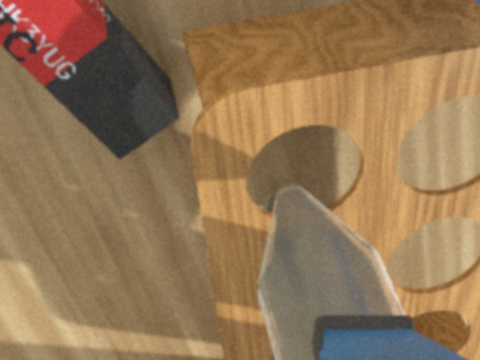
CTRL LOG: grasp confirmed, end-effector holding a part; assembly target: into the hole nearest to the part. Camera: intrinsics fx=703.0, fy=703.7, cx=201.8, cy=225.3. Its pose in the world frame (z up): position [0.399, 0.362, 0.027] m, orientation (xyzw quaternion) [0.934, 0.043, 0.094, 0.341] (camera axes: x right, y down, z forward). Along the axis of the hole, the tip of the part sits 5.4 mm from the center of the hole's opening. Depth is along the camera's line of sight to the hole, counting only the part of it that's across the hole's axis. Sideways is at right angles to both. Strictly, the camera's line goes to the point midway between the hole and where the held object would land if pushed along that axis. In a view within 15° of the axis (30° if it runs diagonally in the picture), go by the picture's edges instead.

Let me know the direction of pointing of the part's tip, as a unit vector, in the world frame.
[-0.06, 0.17, -0.98]
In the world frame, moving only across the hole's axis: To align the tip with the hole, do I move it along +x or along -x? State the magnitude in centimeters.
+x, 0.4 cm
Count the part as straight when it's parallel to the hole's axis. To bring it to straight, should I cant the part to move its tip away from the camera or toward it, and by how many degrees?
Tip away from the camera, 10.1°
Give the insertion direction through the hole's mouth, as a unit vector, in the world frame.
[0.00, 0.00, -1.00]
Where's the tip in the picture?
(289, 194)
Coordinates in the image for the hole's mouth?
(305, 176)
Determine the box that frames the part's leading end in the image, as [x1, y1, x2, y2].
[275, 184, 303, 204]
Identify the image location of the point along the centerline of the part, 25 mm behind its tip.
(326, 301)
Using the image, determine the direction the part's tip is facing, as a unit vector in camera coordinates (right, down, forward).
[-0.18, -0.76, 0.62]
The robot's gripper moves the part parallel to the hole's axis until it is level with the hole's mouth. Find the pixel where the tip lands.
(283, 178)
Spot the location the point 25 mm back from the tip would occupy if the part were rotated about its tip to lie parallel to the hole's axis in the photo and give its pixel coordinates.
(325, 285)
